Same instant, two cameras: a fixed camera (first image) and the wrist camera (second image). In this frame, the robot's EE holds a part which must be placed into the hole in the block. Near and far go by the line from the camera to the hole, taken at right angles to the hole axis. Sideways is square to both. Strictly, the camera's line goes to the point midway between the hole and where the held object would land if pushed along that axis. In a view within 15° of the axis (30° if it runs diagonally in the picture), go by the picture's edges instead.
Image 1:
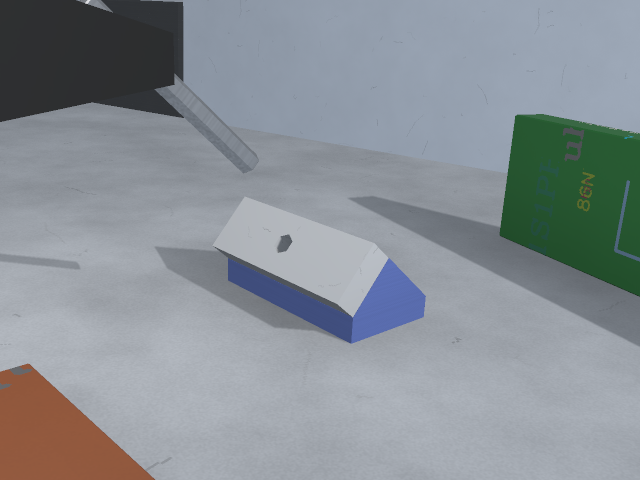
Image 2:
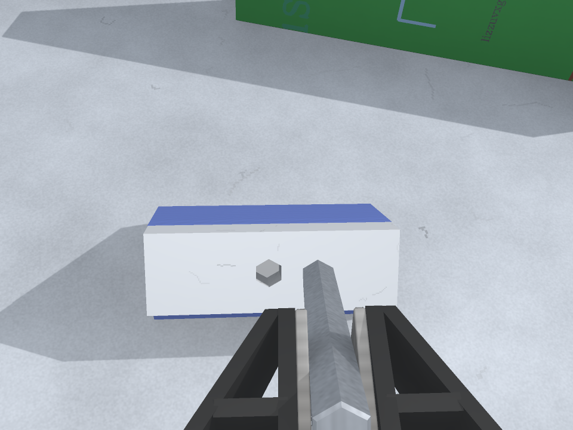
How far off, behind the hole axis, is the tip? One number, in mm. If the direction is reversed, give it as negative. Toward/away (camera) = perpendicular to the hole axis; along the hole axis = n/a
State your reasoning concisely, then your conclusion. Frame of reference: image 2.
Image 2: tip at [318, 276], hole at [268, 273]
Image 1: tip at [250, 164], hole at [283, 243]
Let g be the gap along the axis, d the offset away from image 2's camera, and s the offset to the right in image 2
s ≈ 10.3 mm
In image 2 it looks 2.6 mm out along the axis: 0.29 g + 0.95 d - 0.1 s = 2.6
In image 1 it looks 22.2 mm out along the axis: 0.75 g - 0.33 d - 0.58 s = 22.2
Solving: g = 34.6 mm, d = -6.7 mm
=> -6.7

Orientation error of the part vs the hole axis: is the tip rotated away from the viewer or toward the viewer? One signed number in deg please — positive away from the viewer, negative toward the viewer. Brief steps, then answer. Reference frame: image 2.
Tip at [318, 276]
50 mm back along its center line: [334, 381]
If it were straight, that would be at [372, 393]
The difference has a component of 22.7 px toward the viewer
At about 7.36 px/mm, that's 22.7 / 7.36 = 3.1 mm
Its rear end leans asin(3.1 / 50) = 4° that way, so its tip points away from the viewer
=> 4

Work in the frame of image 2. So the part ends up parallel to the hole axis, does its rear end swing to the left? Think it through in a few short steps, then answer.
Tip at [318, 276]
50 mm back along its center line: [334, 381]
If it were straight, that would be at [372, 393]
The difference has a component of 33.0 px to the left
At about 8.06 px/mm, that's 33.0 / 8.06 = 4.1 mm
Its rear end leans asin(4.1 / 50) = 5° that way, so its tip points to the right
=> no
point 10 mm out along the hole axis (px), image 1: [265, 228]
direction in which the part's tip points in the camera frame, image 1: [0.58, 0.55, 0.61]
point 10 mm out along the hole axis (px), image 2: [271, 285]
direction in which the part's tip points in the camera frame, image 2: [0.00, -0.17, 0.99]
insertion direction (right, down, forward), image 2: [-0.09, -0.20, 0.97]
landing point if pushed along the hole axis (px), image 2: [299, 236]
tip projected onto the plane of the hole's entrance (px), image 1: [314, 225]
